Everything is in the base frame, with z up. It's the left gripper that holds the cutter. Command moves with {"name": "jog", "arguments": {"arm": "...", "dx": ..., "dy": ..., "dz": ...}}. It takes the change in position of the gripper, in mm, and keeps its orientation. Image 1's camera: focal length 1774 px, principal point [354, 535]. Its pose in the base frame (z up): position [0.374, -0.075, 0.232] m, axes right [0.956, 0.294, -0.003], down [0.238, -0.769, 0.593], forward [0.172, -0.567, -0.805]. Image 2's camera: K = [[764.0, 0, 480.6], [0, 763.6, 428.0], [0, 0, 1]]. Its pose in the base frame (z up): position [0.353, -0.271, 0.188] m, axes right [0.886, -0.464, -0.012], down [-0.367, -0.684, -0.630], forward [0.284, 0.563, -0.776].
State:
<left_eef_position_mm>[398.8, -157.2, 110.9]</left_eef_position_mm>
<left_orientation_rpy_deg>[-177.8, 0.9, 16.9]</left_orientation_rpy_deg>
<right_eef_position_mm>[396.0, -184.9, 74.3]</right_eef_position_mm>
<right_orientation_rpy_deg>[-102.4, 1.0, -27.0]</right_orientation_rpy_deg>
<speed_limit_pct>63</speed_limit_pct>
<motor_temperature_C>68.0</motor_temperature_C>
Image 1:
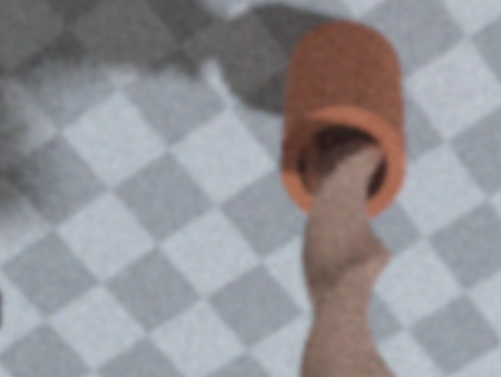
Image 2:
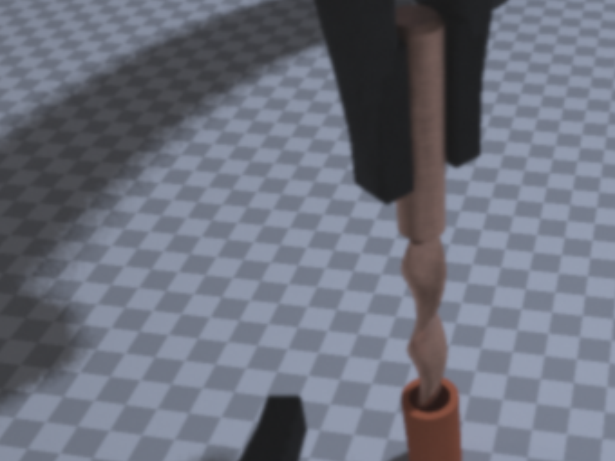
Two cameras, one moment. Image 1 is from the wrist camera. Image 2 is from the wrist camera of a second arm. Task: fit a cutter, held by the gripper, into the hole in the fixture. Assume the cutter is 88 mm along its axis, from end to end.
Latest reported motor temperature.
68.0 C
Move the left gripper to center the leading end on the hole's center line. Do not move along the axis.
{"name": "jog", "arguments": {"arm": "left", "dx": -0.1, "dy": -0.6, "dz": 0.0}}
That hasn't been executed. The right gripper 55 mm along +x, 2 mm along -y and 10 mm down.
{"name": "jog", "arguments": {"arm": "right", "dx": 55.0, "dy": -2.0, "dz": -10.0}}
